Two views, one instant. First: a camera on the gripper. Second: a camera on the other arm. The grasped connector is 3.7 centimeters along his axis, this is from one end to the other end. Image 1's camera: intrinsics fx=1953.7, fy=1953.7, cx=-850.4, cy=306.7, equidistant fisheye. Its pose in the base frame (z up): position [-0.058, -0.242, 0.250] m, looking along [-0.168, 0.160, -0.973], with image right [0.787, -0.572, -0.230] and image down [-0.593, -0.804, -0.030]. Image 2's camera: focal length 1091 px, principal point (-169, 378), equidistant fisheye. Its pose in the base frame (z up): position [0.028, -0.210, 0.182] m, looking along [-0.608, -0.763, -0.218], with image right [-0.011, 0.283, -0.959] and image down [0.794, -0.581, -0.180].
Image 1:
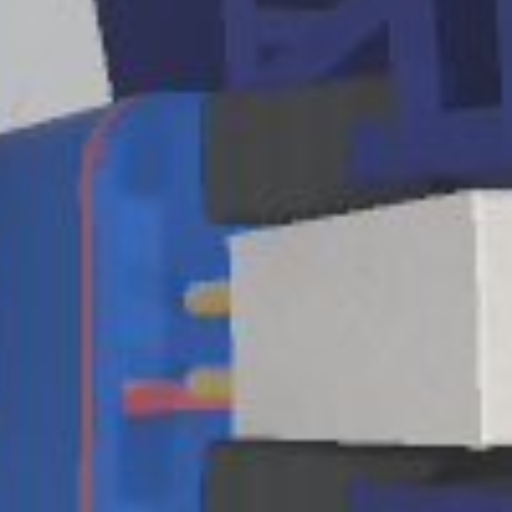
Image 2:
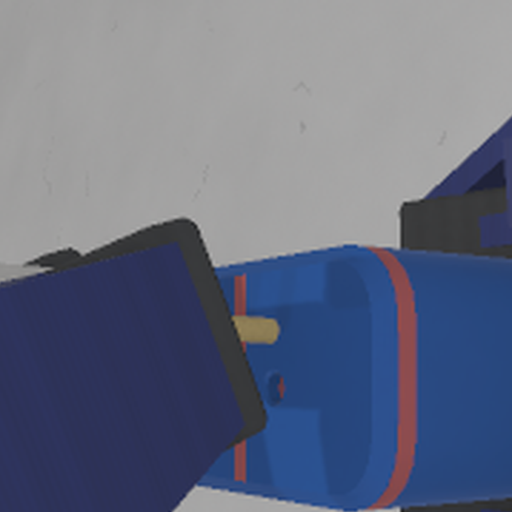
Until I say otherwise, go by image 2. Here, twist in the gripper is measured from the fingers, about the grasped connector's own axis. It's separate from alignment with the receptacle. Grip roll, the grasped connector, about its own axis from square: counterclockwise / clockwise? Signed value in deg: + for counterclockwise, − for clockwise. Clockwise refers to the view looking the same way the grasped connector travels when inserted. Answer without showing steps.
1

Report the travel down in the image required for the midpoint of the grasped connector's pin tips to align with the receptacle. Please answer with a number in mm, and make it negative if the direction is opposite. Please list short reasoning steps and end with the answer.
Tip at (253, 332), receptacle at (256, 387)
Gap along the axis ≈ 1.0 mm
Pushed straight in, it lands at (262, 332)
Its miss has a component of 54.9 px up in the image
Scale that way ≈ 12.04 px/mm
Offset = 54.9 / 12.04 = 4.6 mm
=> 4.6

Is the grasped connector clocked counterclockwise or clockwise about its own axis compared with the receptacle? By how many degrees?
counterclockwise, 1 degree

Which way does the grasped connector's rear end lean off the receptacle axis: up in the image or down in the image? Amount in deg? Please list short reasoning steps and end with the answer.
Tip at (253, 332)
10 mm back along its center line: (150, 325)
If it were straight, that would be at (148, 330)
The difference has a component of 5.2 px up in the image
At about 12.75 px/mm, that's 5.2 / 12.75 = 0.4 mm
Its rear end leans asin(0.4 / 10) = 2° that way, so its tip points down in the image
=> up, 2 degrees

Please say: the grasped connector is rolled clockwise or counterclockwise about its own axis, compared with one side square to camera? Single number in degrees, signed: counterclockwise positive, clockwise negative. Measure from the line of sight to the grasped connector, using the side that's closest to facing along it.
5

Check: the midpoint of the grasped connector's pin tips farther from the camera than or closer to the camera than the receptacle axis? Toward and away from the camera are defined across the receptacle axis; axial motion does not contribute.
closer

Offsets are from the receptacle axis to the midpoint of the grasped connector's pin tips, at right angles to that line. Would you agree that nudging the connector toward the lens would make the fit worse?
Yes
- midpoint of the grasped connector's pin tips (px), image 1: (199, 340)
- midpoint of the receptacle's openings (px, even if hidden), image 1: (253, 357)
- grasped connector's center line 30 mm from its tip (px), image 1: (456, 322)
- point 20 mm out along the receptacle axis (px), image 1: (427, 361)
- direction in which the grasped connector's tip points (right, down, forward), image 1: [0.09, 0.04, 0.99]
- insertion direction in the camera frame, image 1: [0.05, 0.01, 1.00]
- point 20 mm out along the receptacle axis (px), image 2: (37, 388)
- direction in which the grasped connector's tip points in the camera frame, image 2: [0.97, 0.04, 0.24]
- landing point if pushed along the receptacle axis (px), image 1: (192, 340)
